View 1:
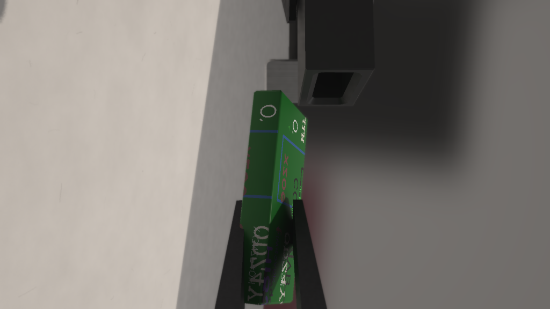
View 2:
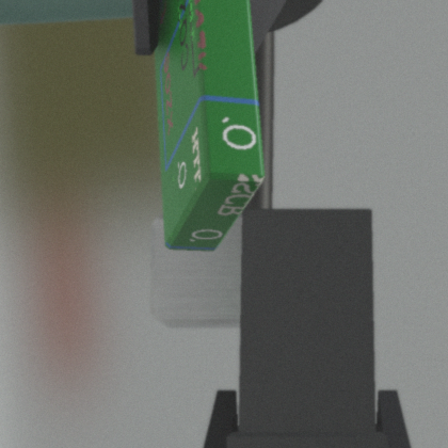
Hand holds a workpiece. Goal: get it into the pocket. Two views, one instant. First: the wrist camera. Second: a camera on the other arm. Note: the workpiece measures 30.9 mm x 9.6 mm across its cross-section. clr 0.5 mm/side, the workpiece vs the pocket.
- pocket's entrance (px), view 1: [331, 90]
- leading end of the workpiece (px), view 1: [282, 105]
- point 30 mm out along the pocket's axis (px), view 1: [333, 182]
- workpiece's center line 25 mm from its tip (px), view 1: [275, 178]
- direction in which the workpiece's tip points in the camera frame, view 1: [0.09, -0.97, 0.22]
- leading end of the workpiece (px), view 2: [211, 218]
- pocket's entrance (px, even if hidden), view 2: [307, 250]
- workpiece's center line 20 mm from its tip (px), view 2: [204, 110]
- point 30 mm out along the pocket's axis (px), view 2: [307, 91]
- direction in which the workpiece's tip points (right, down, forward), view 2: [0.09, 0.95, -0.31]
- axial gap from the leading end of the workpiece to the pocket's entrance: 3.0 mm
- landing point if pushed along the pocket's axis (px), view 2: [211, 235]
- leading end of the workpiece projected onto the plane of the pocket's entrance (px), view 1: [282, 96]
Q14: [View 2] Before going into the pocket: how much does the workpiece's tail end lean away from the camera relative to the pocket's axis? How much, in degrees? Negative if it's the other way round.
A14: +3
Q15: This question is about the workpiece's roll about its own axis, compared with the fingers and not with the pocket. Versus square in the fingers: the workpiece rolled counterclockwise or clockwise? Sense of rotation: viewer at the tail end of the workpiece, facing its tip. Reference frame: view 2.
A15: counterclockwise
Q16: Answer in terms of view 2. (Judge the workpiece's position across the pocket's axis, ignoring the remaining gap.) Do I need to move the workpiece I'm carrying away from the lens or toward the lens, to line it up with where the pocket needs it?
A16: I need to move it away from the lens.
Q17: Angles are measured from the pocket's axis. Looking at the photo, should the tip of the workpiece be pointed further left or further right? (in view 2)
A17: It should be pointed further left.
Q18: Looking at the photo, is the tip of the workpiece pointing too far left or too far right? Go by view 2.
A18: It's pointing too far right.
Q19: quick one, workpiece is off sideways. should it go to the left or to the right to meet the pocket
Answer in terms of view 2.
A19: to the right
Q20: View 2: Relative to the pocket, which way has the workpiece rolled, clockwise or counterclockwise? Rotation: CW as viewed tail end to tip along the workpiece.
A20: counterclockwise
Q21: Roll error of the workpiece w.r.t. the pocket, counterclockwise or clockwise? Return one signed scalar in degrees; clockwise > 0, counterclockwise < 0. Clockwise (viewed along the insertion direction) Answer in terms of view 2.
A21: -19
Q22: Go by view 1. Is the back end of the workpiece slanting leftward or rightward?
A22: It slants leftward.
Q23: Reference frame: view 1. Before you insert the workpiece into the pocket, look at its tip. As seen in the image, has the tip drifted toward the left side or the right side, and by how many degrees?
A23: The right side, 5 degrees
